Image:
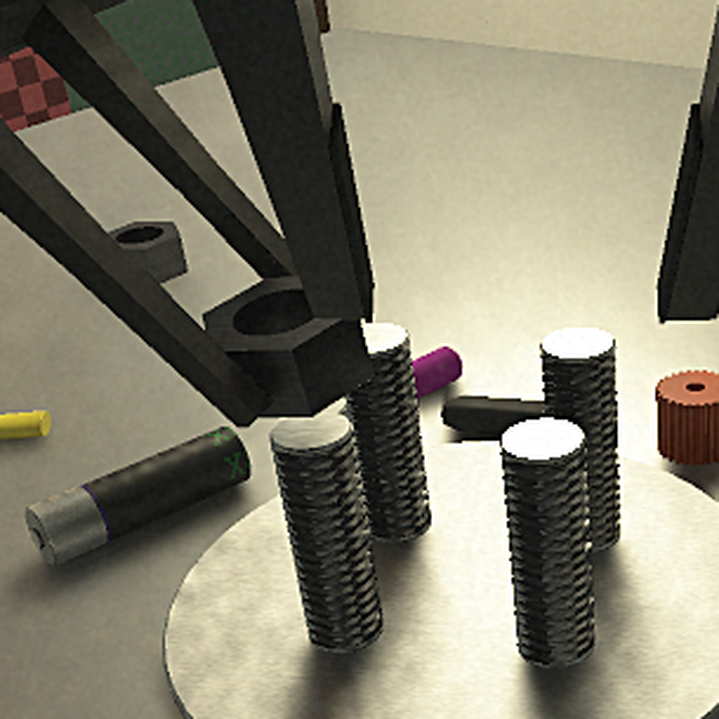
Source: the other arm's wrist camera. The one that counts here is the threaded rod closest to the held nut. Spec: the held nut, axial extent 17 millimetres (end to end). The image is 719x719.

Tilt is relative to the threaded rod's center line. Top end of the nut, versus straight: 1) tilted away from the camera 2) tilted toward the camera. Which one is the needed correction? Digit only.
1
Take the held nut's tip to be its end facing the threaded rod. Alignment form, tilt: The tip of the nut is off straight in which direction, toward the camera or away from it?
The tip is off straight by 3° away from the camera.
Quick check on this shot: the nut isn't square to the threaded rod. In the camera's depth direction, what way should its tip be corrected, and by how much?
Toward the camera, 3°
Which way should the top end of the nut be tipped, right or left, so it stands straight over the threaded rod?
It should be tipped right.
